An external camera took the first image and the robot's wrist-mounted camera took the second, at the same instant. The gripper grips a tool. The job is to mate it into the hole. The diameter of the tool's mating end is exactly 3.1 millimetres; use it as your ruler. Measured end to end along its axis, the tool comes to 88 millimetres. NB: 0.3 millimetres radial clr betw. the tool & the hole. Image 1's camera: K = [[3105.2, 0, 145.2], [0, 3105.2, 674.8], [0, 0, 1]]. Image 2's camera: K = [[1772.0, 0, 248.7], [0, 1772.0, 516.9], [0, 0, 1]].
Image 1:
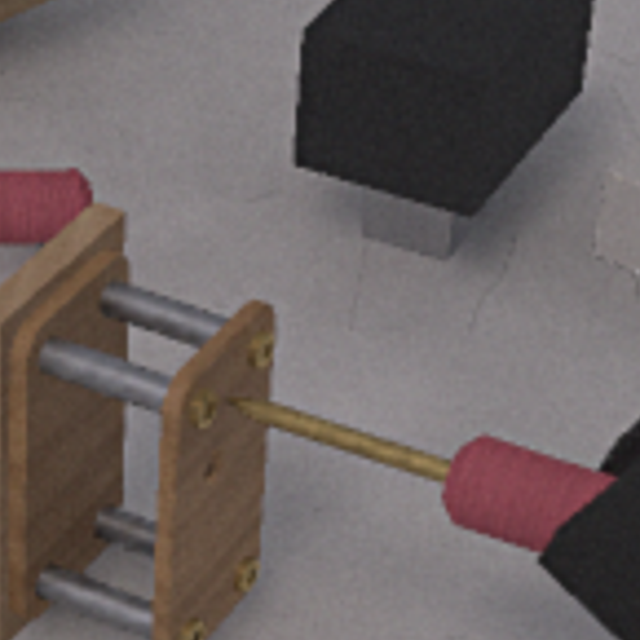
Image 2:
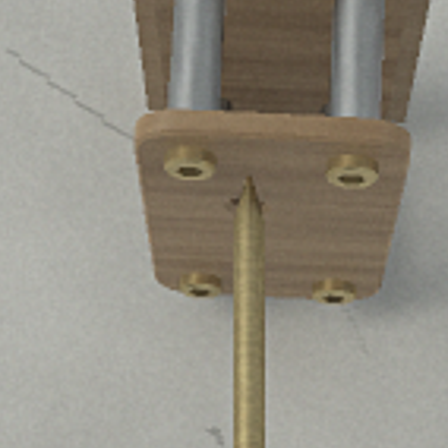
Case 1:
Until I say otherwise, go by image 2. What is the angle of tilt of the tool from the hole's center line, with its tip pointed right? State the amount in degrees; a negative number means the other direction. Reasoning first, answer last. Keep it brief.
Tip at [249, 176]
20 mm back along its center line: [249, 376]
If it were straight, that would be at [238, 374]
The difference has a component of 10.6 px right
At about 10.49 px/mm, that's 10.6 / 10.49 = 1.0 mm
Its rear end leans asin(1.0 / 20) = 3° that way, so its tip points left
Answer: -3

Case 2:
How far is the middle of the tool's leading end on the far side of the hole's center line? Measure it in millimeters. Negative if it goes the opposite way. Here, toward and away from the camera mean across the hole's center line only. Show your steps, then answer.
Image 2: tip at [249, 176], hole at [247, 206]
Image 1: tip at [226, 399], hole at [214, 466]
Let g be the gap along the axis, d the offset away from image 2's camera, and s the offset to the right in image 2
s ≈ 0.1 mm
In image 2 it looks -2.9 mm out along the axis: 0.93 g + 0.36 d = -2.9
In image 1 it looks -8.4 mm across the axis (down is positive): 0.79 d - 0.62 s = -8.4
Solving: g = 1.0 mm, d = -10.6 mm
Answer: -10.6

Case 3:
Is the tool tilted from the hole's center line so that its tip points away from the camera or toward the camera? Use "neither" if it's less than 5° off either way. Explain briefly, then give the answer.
If it were straight, the tool would be seen about 68° from end-on
It's seen about 69° from end-on
Its rear end leans 69 - 68 = 1° away from the camera, so its tip points toward the camera
Answer: neither
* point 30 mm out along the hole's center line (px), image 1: [424, 540]
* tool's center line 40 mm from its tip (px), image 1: [519, 496]
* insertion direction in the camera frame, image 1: [-0.87, -0.34, 0.36]
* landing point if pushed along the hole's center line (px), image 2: [249, 167]
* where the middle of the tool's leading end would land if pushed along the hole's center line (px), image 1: [219, 397]
